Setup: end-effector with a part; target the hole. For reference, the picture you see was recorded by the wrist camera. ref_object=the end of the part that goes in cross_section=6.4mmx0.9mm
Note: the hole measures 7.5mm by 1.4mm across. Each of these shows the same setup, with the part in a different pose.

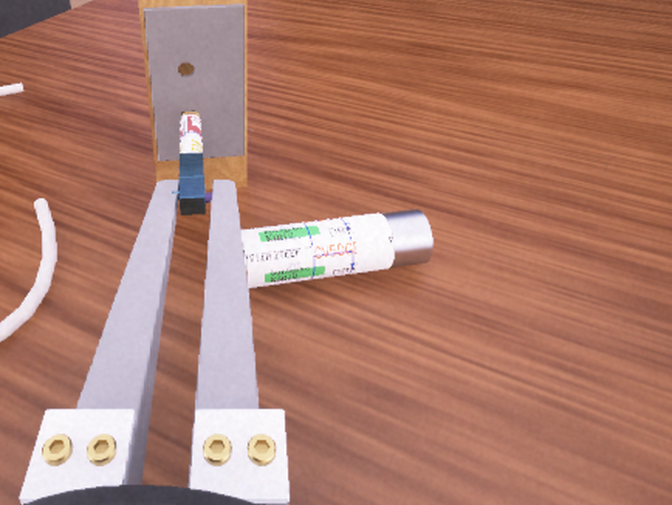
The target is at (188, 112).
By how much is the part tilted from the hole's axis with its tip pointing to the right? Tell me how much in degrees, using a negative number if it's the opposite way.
2
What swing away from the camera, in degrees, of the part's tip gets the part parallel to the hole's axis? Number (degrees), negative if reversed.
-2
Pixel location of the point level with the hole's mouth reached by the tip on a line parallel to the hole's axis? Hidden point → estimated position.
(190, 109)
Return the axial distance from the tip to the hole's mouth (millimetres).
3 mm

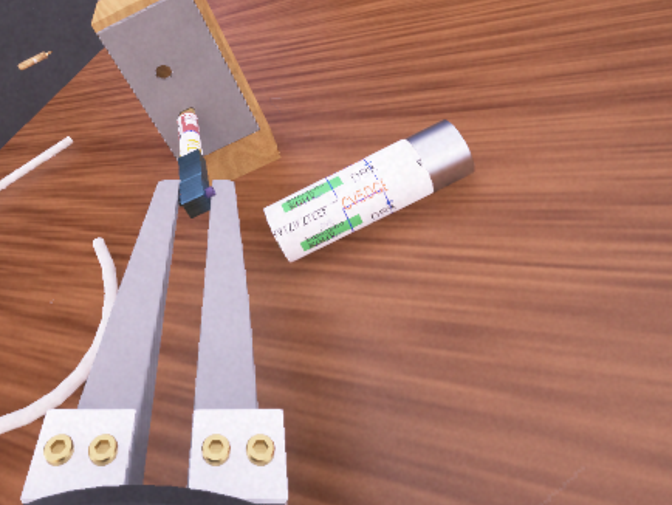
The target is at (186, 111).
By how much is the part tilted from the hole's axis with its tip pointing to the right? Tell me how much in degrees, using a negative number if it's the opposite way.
0
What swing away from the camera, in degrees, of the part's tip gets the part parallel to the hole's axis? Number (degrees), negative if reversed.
0
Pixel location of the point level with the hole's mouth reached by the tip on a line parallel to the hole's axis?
(186, 111)
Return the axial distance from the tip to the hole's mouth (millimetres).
0 mm

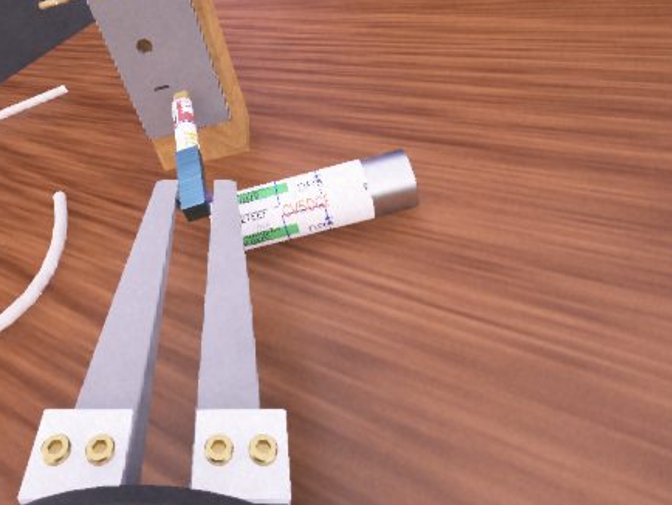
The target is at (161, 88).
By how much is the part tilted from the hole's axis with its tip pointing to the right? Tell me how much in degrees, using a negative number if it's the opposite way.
-11
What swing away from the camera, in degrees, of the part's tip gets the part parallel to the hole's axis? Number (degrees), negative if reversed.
4
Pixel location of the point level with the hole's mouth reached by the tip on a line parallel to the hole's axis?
(182, 83)
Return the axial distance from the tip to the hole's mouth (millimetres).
8 mm

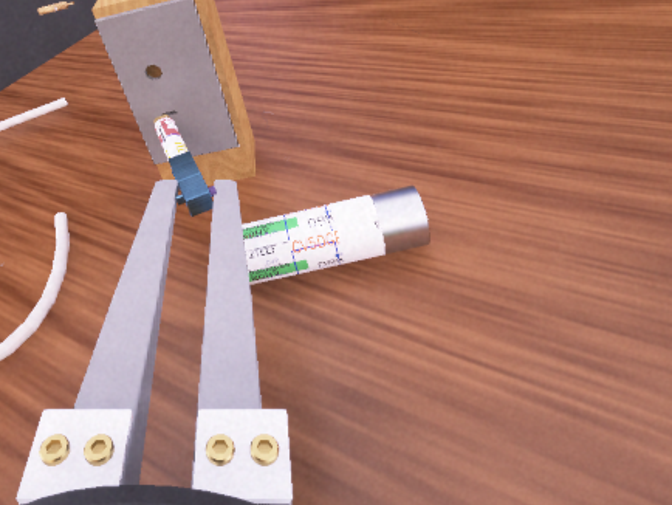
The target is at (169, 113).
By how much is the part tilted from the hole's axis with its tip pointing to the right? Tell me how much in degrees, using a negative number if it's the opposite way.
-16
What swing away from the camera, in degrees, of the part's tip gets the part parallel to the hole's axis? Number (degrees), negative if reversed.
-10
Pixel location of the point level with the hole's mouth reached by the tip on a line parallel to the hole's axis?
(161, 115)
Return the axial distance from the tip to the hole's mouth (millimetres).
1 mm
